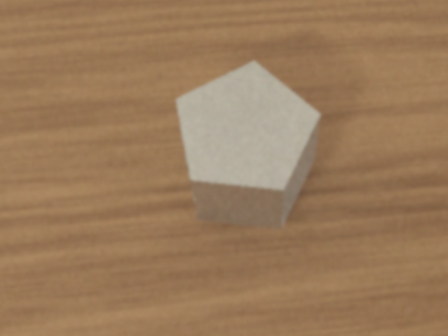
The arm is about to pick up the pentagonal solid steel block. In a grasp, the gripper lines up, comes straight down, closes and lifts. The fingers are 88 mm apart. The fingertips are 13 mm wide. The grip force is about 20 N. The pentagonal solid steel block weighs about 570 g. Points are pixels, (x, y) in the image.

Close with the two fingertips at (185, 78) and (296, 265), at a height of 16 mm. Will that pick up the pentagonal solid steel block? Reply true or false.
true
